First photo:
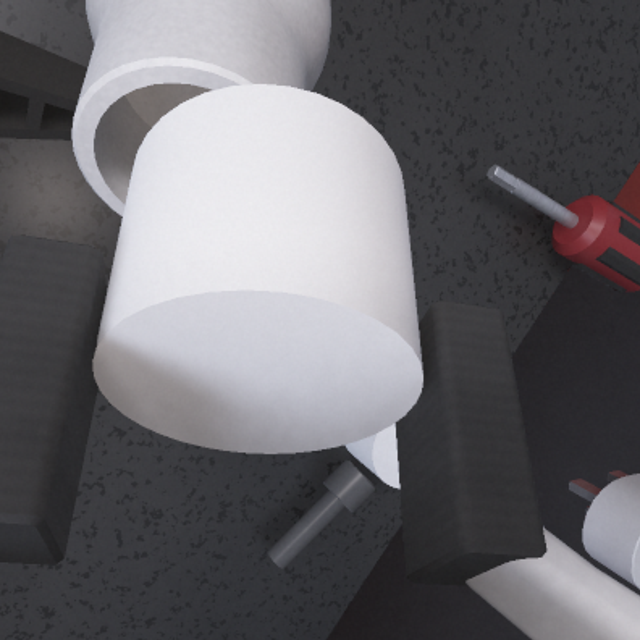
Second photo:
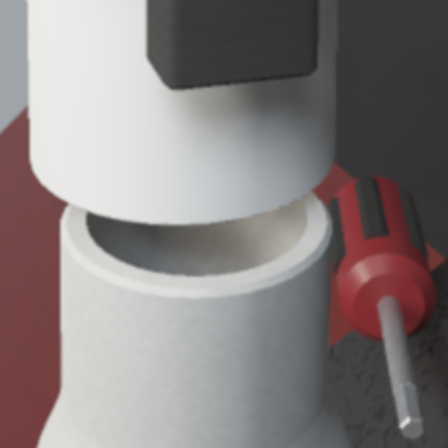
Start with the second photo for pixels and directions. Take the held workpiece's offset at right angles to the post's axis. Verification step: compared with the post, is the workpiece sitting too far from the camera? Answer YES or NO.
YES

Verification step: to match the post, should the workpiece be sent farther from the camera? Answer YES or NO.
NO

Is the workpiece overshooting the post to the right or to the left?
left
